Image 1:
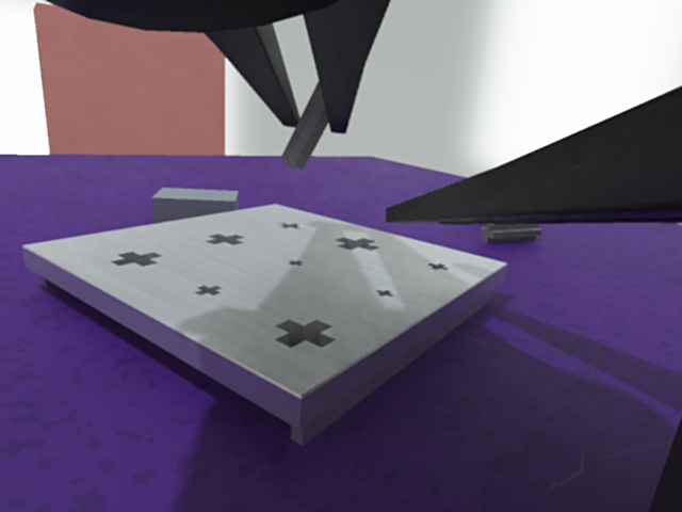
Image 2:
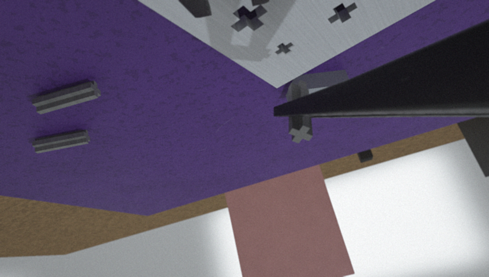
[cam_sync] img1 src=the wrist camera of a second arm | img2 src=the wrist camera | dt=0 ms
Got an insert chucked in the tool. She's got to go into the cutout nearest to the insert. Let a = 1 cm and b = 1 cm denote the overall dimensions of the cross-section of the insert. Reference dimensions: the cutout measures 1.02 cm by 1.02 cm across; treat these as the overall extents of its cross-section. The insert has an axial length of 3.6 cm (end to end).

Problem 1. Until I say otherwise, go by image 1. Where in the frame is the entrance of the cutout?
(290, 225)

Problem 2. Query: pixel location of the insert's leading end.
(293, 162)

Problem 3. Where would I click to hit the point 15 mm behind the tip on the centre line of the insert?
(309, 131)

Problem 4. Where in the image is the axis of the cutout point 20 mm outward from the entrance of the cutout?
(292, 177)

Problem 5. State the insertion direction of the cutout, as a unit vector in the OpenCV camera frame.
[-0.08, 0.95, 0.31]

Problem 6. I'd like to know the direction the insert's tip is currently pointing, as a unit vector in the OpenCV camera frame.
[-0.47, 0.69, 0.55]

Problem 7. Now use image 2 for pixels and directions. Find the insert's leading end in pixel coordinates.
(298, 88)

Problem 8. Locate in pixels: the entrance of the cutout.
(284, 49)

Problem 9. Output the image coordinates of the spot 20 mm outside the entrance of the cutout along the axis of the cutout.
(294, 79)

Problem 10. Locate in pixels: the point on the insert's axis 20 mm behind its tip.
(299, 112)

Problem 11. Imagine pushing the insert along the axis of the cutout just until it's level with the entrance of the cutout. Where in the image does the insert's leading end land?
(284, 48)

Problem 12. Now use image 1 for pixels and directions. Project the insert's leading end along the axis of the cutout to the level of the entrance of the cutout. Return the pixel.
(290, 225)

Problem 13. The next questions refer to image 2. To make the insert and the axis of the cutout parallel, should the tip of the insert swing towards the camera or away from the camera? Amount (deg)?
30 degrees towards

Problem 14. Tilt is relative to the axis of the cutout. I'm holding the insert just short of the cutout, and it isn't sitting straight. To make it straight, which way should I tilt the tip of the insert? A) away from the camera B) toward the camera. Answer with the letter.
B

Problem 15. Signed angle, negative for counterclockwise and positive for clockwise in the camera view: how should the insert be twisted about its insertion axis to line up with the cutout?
31°

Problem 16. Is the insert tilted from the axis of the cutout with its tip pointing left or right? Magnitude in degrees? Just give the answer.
9 degrees right

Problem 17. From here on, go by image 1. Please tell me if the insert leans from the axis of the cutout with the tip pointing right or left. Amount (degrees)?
22 degrees left
